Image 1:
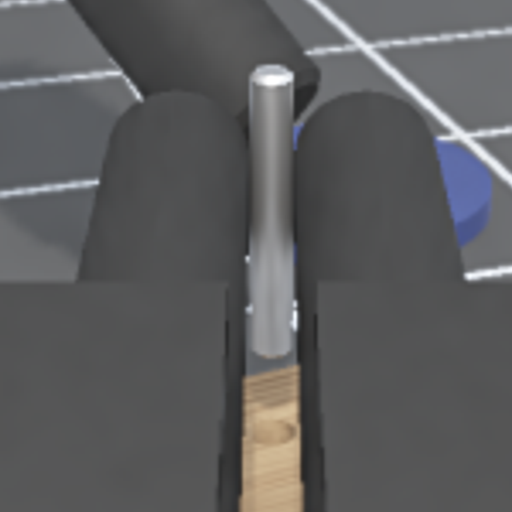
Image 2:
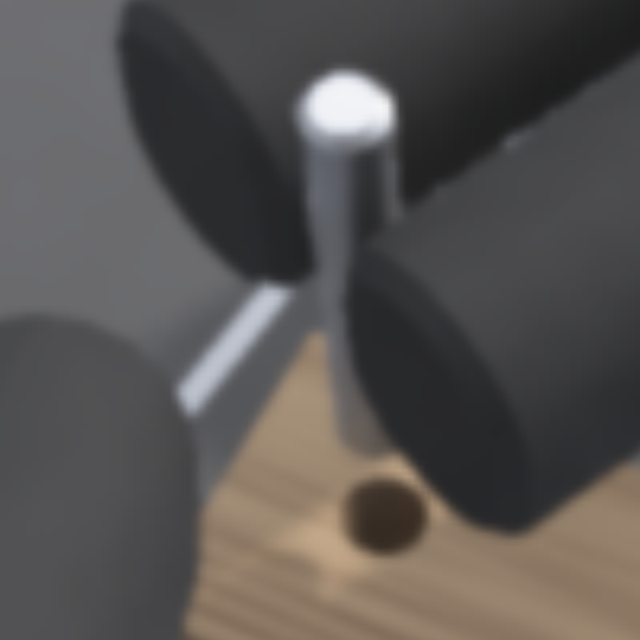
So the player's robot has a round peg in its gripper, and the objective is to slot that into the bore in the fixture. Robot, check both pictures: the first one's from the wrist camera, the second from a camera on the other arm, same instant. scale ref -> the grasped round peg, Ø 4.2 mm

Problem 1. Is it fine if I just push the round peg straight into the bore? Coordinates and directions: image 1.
Yes. It's lined up and straight, so push it straight in.
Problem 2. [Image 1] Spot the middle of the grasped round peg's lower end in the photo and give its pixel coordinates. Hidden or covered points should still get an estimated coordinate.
(271, 350)
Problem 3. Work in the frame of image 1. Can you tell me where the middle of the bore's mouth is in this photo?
(271, 432)
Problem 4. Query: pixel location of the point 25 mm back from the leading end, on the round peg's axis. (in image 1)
(271, 118)
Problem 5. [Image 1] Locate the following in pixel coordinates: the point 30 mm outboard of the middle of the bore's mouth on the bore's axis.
(272, 164)
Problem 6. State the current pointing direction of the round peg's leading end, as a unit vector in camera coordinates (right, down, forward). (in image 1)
[0.00, 0.90, 0.43]
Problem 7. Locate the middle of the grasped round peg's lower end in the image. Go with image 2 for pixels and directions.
(375, 430)
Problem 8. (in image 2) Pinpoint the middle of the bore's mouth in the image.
(384, 516)
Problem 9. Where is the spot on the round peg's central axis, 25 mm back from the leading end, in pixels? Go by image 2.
(349, 164)
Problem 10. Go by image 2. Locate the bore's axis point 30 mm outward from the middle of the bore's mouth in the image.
(355, 217)
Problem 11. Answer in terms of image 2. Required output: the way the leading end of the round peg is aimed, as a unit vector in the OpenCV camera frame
[-0.03, 0.45, 0.89]
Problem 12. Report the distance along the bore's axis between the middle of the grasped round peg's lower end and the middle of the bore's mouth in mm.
10 mm
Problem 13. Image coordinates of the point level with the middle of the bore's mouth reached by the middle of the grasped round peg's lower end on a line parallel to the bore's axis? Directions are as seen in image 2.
(384, 516)
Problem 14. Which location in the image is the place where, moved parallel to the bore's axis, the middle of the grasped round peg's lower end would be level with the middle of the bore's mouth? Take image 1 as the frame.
(271, 432)
